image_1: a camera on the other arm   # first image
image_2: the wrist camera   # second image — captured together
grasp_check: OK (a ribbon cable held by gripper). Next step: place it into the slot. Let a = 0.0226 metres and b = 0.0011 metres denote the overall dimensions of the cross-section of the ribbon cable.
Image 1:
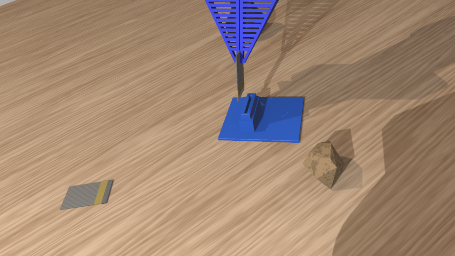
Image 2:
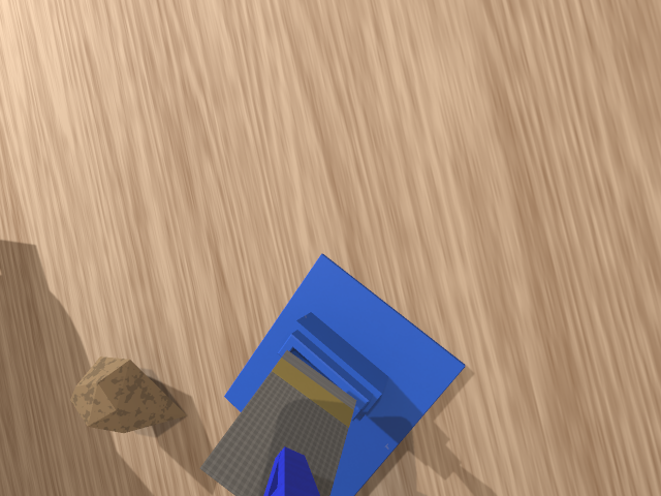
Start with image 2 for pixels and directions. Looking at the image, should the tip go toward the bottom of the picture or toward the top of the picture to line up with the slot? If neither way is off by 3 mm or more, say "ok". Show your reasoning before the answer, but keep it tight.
Tip at [320, 376], slot at [321, 376]
Gap along the axis ≈ 9.0 mm
Pushed straight in, it lands at [331, 364]
Its miss has a component of 14.0 px toward the top of the picture
Scale that way ≈ 3.38 px/mm
Offset = 14.0 / 3.38 = 4.1 mm
Answer: down
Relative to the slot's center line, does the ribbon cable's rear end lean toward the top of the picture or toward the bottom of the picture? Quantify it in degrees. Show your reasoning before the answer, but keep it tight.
Tip at [320, 376]
30 mm back along its center line: [276, 468]
If it were straight, that would be at [263, 440]
The difference has a component of 27.3 px toward the bottom of the picture
At about 5.31 px/mm, that's 27.3 / 5.31 = 5.1 mm
Its rear end leans asin(5.1 / 30) = 10° that way, so its tip points toward the top of the picture
Answer: down, 10 deg
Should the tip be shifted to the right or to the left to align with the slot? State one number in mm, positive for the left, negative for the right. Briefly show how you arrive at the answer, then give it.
Tip at [320, 376], slot at [321, 376]
Gap along the axis ≈ 9.0 mm
Pushed straight in, it lands at [331, 364]
Its miss has a component of 10.2 px to the right
Scale that way ≈ 3.26 px/mm
Offset = 10.2 / 3.26 = 3.1 mm
Answer: 3.1
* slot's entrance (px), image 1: [248, 103]
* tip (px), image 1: [240, 95]
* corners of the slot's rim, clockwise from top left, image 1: [249, 95], [252, 95], [247, 112], [244, 112]
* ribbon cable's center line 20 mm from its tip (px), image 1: [240, 72]
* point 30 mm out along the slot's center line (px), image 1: [242, 73]
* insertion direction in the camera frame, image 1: [0.19, 0.74, 0.65]
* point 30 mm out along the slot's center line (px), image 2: [272, 432]
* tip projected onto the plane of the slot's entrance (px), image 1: [242, 103]
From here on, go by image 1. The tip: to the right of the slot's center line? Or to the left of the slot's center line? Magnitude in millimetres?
left, 4.9 mm
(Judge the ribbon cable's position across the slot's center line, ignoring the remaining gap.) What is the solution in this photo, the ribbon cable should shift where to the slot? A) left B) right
B
